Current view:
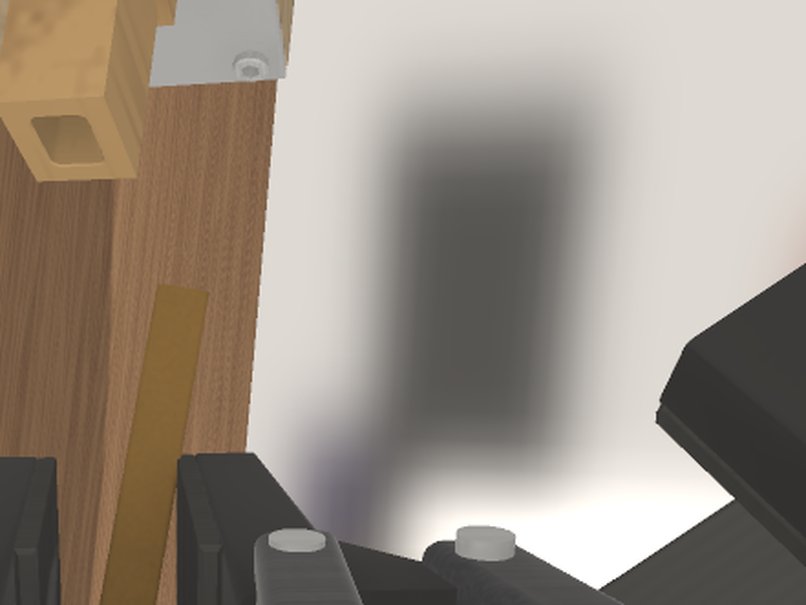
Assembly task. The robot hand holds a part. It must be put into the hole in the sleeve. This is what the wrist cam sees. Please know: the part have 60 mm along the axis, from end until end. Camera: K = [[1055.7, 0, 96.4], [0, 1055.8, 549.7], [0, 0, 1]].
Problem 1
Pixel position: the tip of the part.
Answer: [181, 304]

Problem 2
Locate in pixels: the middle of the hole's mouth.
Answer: [68, 142]

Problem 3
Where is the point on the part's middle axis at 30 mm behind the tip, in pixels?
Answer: [140, 533]

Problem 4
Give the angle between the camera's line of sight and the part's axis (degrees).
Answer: 66°

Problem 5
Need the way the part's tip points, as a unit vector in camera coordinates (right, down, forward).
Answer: [0.18, -0.97, 0.19]

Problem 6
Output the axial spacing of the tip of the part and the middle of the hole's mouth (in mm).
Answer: 24 mm

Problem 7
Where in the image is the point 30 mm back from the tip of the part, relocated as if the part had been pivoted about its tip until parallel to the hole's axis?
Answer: [153, 534]

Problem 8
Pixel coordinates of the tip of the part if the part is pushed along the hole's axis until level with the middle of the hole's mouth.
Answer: [201, 133]

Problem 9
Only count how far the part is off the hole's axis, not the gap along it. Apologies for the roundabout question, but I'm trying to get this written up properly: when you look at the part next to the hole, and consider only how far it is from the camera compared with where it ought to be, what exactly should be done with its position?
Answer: Move it farther from the camera

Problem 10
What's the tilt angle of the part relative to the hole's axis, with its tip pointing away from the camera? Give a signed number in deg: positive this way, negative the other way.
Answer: -1

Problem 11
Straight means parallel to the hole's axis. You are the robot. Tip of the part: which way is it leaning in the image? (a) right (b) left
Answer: a

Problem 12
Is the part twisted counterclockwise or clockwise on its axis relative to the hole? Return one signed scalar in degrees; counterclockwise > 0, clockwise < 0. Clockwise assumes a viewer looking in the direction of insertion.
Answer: -14
